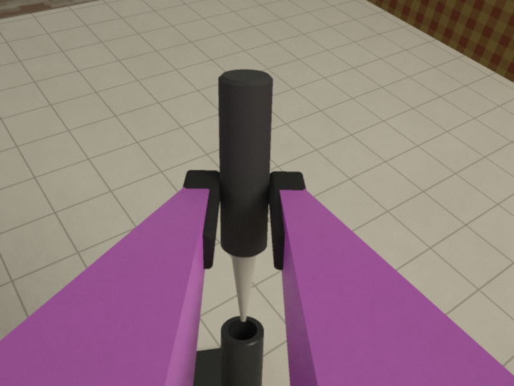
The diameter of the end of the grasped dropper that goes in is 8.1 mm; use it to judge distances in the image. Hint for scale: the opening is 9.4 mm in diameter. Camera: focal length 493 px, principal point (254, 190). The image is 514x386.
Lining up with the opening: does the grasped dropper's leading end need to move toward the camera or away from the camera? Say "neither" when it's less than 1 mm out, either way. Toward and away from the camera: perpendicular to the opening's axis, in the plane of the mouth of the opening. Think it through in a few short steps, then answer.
Leading end at (243, 319), opening at (242, 329)
Gap along the axis ≈ 3.4 mm
Pushed straight in, it lands at (243, 328)
Its miss has a component of 1.2 px away from the camera
Scale that way ≈ 2.24 px/mm
Offset = 1.2 / 2.24 = 0.5 mm
=> neither

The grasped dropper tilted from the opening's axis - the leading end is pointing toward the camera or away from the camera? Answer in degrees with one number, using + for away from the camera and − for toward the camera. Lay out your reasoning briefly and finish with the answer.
If it were straight, the grasped dropper would be seen about 48° from end-on
It's seen about 48° from end-on
Its back end leans 48 - 48 = 0°
=> 0

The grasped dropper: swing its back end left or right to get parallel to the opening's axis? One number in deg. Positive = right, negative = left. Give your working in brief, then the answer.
Leading end at (243, 319)
50 mm back along its center line: (244, 174)
If it were straight, that would be at (245, 174)
The difference has a component of 0.8 px left
At about 3.76 px/mm, that's 0.8 / 3.76 = 0.2 mm
Its back end leans asin(0.2 / 50) = 0° that way
=> 0
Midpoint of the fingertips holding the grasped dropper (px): (244, 185)
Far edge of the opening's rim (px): (242, 319)
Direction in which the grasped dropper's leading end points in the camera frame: [-0.02, 0.89, 0.45]
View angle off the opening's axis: 47°
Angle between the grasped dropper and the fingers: 90°
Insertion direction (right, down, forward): [-0.02, 0.89, 0.45]
